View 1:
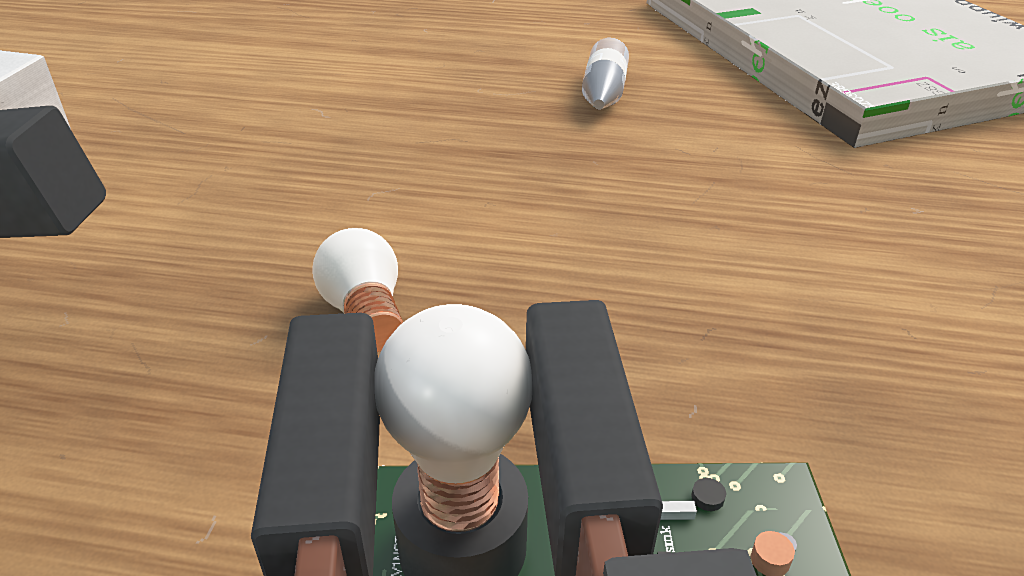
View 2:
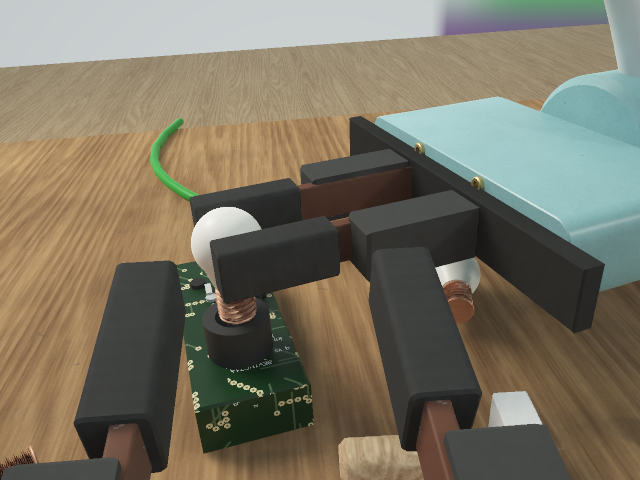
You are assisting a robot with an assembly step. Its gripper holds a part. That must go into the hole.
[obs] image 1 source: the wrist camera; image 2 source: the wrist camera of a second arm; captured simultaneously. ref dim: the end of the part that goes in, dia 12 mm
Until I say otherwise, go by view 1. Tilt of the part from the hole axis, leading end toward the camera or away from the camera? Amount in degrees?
0 deg

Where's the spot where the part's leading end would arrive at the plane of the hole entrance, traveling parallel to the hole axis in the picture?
(460, 501)

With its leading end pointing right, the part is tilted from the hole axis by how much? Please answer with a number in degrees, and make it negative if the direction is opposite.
0

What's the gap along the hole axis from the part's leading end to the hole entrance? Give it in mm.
0 mm

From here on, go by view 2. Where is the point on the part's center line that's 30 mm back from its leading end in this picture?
(225, 228)

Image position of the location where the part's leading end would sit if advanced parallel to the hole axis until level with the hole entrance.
(238, 314)

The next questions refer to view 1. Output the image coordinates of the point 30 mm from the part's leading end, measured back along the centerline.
(452, 357)

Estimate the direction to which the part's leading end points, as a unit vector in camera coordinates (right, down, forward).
[-0.01, 0.78, 0.63]

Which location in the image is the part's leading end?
(460, 500)

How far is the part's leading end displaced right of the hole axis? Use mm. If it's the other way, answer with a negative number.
0

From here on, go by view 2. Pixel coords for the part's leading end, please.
(238, 313)

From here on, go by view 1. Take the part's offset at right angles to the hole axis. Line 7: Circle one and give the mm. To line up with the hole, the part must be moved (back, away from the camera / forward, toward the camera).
Back, away from the camera, 1 mm

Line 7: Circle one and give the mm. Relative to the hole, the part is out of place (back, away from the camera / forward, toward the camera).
Forward, toward the camera, 1 mm

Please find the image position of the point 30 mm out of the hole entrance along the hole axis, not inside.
(452, 354)

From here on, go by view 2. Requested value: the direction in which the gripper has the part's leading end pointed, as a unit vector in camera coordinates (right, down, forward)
[0.05, 0.88, 0.48]

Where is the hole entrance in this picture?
(235, 314)

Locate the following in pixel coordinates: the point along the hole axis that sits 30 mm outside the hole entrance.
(223, 229)

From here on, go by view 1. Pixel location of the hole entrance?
(460, 496)
